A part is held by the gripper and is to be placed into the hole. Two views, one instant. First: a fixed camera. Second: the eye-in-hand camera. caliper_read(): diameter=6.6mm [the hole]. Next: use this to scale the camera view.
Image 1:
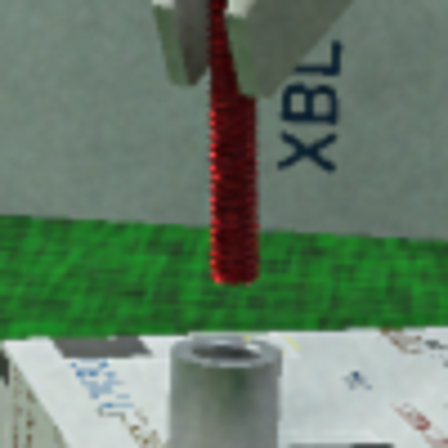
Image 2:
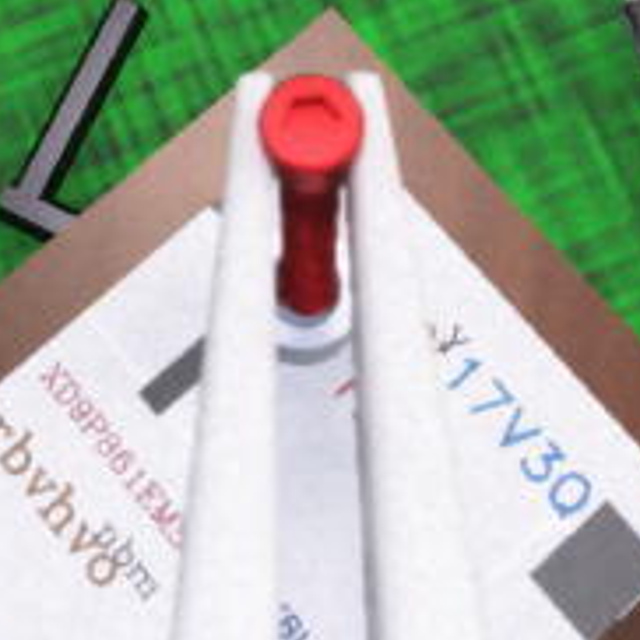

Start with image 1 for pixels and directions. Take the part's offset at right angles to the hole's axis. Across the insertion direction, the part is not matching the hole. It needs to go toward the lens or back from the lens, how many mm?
Toward the lens, 1.7 mm.
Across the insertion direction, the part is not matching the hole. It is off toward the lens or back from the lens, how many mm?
Back from the lens, 1.7 mm.
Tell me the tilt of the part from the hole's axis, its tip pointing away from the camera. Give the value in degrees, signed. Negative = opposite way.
+7
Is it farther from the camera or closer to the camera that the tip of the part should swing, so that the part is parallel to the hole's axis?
Closer
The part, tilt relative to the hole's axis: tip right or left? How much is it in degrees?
Right, 3°
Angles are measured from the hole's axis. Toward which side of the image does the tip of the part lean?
Right
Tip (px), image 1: (235, 277)
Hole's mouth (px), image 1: (226, 350)
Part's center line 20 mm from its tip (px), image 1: (232, 87)
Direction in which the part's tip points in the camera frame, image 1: [0.03, 0.93, 0.37]
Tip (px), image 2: (307, 291)
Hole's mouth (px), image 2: (303, 287)
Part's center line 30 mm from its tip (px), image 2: (310, 162)
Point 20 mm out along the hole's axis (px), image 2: (306, 241)
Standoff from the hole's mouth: 7.2 mm
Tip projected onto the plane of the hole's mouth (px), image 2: (306, 306)
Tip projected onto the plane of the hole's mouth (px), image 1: (232, 346)
